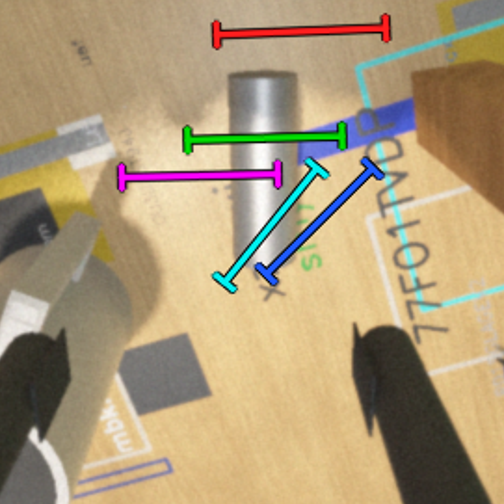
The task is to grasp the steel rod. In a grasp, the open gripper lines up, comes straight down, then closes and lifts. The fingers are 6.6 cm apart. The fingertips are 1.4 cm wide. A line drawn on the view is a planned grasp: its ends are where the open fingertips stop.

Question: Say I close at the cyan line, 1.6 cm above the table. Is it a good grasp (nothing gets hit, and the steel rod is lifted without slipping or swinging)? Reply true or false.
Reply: false
